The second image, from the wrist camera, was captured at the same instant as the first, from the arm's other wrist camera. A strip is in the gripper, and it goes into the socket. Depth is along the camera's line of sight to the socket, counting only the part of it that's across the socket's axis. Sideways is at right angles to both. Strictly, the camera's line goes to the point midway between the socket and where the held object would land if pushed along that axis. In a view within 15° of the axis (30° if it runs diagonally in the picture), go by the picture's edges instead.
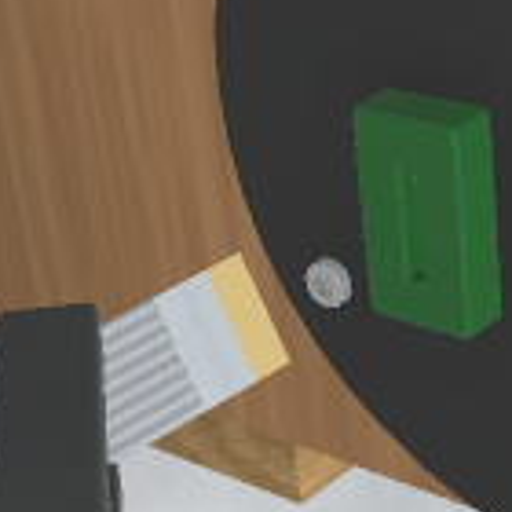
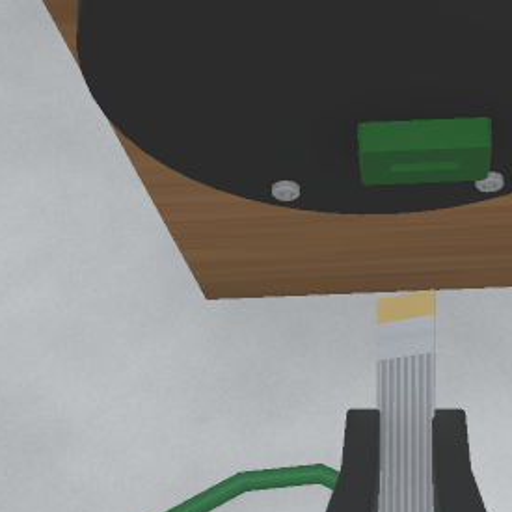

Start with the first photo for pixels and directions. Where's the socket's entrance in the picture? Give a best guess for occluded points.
[410, 226]

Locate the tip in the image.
[263, 307]

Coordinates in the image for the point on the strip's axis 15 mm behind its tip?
[132, 381]

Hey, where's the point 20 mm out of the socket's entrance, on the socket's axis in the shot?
[267, 322]

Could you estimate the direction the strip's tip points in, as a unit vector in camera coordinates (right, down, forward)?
[0.74, -0.42, 0.52]

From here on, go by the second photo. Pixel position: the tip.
[405, 295]

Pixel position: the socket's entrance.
[425, 166]

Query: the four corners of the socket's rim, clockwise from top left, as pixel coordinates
[390, 165], [459, 162], [459, 167], [390, 170]

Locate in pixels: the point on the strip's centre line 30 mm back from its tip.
[405, 486]

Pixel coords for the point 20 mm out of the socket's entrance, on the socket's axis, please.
[430, 280]

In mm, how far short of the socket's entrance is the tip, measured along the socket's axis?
23.6 mm

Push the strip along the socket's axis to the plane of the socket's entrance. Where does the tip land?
[399, 157]

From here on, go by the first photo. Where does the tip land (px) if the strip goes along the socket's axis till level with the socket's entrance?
[436, 192]

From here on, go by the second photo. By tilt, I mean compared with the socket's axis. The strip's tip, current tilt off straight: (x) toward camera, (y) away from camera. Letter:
x

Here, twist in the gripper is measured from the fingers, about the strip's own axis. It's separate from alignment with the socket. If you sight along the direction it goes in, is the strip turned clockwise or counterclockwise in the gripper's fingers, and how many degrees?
Counterclockwise, 29 degrees

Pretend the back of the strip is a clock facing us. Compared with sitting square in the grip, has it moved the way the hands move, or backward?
It has moved backward, 29°.

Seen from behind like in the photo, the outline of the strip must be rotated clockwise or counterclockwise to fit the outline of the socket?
clockwise

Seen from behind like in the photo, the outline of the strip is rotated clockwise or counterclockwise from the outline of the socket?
counterclockwise

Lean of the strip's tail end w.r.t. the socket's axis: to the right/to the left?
left

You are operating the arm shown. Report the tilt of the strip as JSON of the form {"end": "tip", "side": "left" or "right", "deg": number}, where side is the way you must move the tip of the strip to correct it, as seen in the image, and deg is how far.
{"end": "tip", "side": "left", "deg": 2}

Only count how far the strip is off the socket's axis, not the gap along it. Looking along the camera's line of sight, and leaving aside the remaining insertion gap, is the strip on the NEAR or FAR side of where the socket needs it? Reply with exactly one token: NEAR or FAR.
NEAR

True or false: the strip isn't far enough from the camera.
True

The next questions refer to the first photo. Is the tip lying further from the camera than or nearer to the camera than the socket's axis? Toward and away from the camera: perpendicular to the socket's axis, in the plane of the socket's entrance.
nearer

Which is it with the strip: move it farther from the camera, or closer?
Move it farther from the camera, 5.1 mm.
